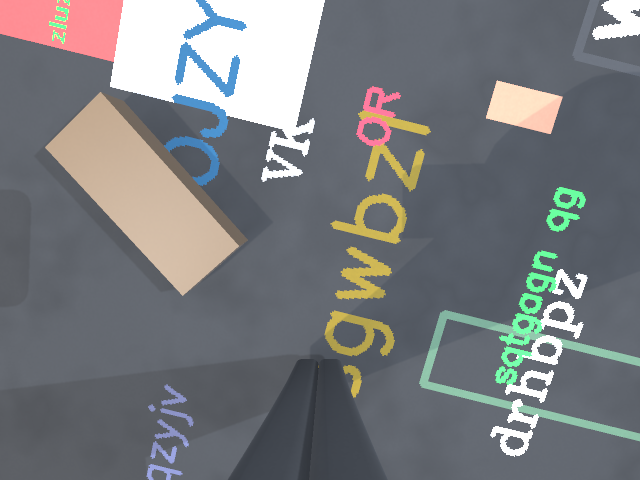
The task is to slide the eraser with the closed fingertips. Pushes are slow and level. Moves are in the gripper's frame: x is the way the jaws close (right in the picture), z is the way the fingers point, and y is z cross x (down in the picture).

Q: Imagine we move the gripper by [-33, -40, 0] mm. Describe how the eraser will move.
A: It slides along with almost no turn.
